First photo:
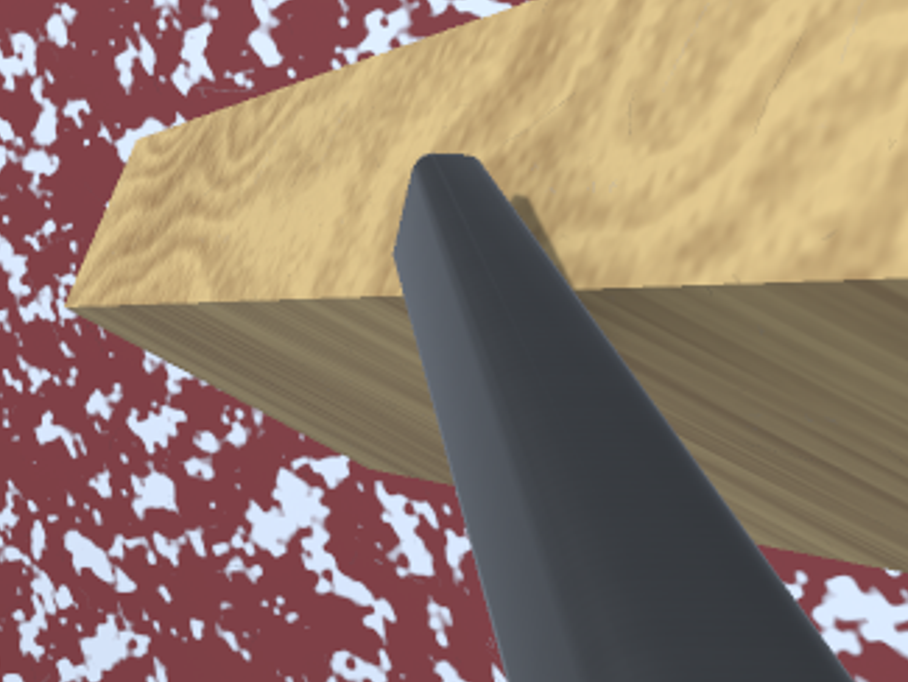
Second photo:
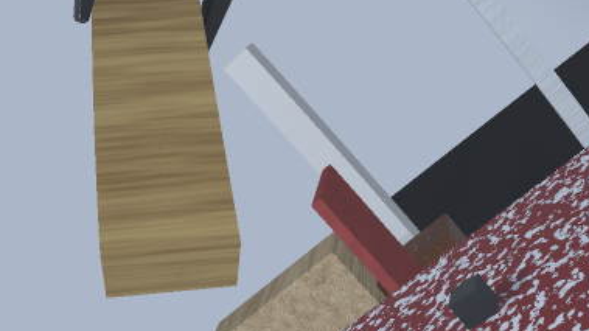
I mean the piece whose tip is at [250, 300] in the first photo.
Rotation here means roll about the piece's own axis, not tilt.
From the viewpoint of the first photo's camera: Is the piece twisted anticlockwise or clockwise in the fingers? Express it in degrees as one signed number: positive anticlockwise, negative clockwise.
-27
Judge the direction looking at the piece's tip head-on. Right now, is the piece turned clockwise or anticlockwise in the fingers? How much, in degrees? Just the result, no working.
Anticlockwise, 27°
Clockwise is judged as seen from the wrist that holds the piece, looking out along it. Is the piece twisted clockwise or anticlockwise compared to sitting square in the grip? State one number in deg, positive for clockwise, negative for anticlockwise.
27
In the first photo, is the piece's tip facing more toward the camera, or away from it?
Away
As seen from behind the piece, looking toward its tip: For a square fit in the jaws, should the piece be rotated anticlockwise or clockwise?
Anticlockwise
